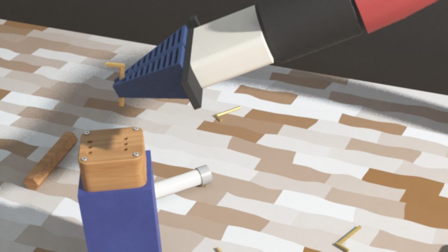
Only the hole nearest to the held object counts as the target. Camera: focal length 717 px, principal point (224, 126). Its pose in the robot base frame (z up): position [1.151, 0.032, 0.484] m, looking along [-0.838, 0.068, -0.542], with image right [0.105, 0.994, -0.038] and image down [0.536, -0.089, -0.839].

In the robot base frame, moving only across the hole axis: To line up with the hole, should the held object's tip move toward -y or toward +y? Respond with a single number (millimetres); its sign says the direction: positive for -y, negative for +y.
1
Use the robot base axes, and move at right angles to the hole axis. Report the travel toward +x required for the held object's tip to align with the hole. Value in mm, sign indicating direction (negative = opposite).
1
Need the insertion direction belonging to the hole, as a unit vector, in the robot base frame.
[0.00, 0.00, -1.00]
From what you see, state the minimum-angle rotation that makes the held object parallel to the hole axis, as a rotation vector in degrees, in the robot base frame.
[8, 0, 0]
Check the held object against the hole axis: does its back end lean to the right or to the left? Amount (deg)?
8° right
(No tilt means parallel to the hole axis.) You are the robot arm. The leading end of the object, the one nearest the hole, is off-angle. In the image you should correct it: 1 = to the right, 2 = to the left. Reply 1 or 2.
1
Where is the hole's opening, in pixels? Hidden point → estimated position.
(124, 138)
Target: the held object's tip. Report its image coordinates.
(121, 105)
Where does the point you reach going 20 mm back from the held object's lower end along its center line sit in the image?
(121, 83)
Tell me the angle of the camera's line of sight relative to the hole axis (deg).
57
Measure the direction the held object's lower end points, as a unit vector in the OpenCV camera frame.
[-0.09, 0.85, 0.52]
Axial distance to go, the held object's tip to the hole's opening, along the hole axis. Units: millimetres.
32 mm
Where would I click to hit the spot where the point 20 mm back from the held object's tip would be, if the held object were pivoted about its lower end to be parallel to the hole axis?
(118, 84)
